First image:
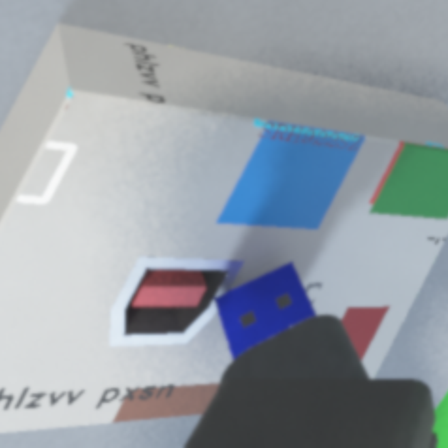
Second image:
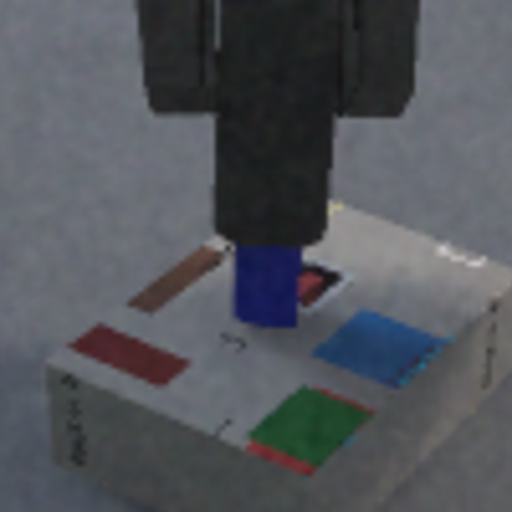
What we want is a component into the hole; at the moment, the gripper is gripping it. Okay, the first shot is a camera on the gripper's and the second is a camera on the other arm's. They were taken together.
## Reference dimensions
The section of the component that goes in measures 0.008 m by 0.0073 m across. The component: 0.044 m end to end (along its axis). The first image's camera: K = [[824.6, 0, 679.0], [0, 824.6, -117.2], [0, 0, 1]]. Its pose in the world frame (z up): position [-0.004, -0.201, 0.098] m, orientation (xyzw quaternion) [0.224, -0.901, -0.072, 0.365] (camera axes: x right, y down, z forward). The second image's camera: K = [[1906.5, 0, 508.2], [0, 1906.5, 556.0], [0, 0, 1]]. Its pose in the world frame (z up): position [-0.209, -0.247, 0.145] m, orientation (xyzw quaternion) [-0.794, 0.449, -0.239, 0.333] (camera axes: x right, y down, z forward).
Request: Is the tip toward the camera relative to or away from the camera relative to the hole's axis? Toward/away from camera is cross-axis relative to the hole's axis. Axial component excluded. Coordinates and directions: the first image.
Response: away

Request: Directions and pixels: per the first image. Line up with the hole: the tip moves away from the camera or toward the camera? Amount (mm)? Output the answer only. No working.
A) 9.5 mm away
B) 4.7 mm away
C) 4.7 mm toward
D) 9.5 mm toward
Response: C

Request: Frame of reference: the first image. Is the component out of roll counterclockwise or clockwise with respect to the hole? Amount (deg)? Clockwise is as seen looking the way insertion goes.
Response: 36° counterclockwise

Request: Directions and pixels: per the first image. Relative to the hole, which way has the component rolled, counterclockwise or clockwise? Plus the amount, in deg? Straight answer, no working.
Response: 36° counterclockwise

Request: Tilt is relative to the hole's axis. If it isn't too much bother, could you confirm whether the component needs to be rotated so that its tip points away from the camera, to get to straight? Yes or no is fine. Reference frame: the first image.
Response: No

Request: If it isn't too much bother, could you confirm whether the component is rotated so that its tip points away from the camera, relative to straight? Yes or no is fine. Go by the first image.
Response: Yes

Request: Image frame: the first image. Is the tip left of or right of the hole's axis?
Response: right

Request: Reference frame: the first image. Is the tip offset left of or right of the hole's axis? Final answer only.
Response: right

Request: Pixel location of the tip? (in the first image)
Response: (260, 303)

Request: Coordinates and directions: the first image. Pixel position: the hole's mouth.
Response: (171, 301)

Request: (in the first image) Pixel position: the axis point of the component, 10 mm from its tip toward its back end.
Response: (283, 363)

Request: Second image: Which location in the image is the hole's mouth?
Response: (300, 281)

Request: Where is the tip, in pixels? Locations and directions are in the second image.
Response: (263, 308)

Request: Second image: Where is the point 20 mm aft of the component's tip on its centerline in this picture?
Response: (272, 157)

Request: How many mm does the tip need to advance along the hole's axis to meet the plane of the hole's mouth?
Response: 1.3 mm

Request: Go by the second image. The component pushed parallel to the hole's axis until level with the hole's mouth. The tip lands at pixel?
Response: (263, 317)

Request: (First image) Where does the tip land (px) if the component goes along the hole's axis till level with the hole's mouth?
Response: (257, 295)

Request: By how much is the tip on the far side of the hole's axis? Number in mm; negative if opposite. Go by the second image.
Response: -7.7
